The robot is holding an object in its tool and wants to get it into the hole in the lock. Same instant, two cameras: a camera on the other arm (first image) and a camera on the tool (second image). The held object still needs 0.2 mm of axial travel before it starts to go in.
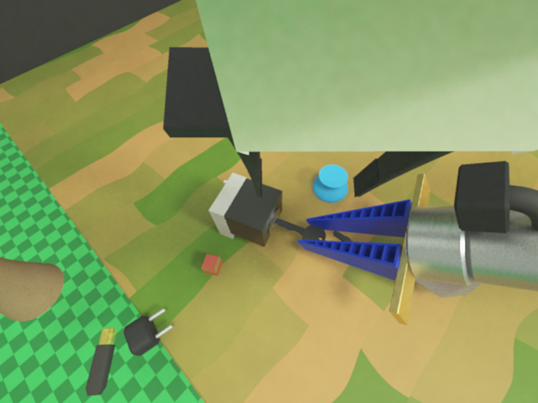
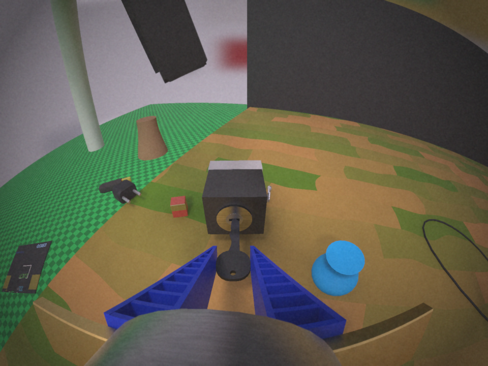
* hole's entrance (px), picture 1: (275, 221)
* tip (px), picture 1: (275, 221)
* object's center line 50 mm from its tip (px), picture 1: (317, 237)
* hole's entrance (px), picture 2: (234, 219)
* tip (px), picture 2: (234, 219)
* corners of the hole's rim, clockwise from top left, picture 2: (228, 218), (239, 218), (239, 221), (229, 221)
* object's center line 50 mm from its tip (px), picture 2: (233, 270)
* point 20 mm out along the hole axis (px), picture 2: (233, 237)
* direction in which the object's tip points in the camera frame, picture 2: [-0.01, -0.56, 0.83]
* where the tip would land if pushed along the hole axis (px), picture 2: (234, 219)
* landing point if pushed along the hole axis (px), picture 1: (275, 221)
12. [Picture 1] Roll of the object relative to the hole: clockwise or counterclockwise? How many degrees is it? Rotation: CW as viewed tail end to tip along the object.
Unclear from this view: somewhere between 26° clockwise and 4° counterclockwise. I'd look again from closer, or from another side.
